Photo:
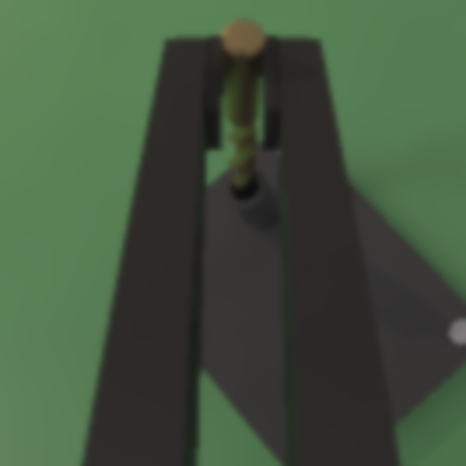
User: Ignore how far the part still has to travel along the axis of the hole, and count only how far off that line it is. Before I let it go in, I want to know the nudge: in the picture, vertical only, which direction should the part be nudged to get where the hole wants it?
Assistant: Down
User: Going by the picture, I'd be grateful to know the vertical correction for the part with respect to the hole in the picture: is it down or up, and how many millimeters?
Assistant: Down, 2.7 mm
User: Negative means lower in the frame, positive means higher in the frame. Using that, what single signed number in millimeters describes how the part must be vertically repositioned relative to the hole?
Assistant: -2.7 mm
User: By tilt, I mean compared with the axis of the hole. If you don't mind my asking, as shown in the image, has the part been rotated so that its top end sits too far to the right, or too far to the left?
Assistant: Its top end sits 13.2° too far to the right.
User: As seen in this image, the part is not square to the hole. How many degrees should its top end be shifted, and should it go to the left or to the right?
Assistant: 13.2 degrees, to the left
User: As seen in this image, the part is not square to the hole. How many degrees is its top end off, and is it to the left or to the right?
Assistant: 13.2 degrees, to the right
